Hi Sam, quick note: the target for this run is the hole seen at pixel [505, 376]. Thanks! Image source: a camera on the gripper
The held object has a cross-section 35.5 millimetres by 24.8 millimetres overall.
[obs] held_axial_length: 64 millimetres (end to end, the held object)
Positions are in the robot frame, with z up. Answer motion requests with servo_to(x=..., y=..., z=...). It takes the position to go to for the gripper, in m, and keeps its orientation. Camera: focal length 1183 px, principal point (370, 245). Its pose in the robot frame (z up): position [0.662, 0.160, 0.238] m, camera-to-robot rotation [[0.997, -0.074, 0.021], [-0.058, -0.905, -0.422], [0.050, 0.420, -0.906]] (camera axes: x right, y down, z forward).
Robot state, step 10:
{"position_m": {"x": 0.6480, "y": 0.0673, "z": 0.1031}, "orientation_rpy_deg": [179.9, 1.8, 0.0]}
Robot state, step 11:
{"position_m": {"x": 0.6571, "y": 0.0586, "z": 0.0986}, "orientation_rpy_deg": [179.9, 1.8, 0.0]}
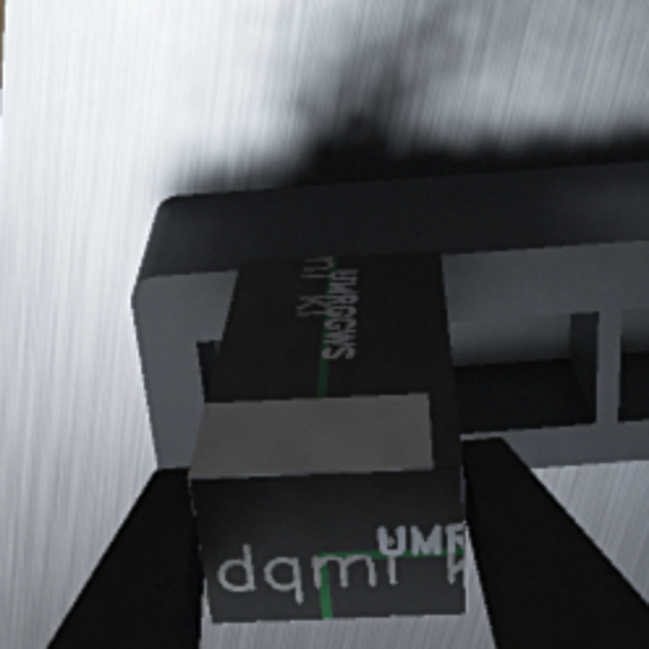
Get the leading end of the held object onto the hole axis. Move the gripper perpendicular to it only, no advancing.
servo_to(x=0.6875, y=0.0377, z=0.0986)
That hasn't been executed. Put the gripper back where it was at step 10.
servo_to(x=0.6480, y=0.0673, z=0.1031)
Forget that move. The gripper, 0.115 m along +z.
servo_to(x=0.6571, y=0.0586, z=0.2136)
